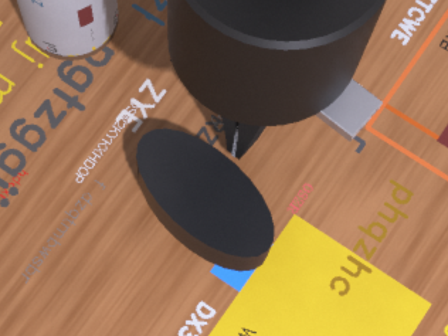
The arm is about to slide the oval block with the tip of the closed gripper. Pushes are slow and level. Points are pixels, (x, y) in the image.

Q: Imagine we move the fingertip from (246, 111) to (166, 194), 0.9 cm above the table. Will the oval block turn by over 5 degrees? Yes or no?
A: Yes
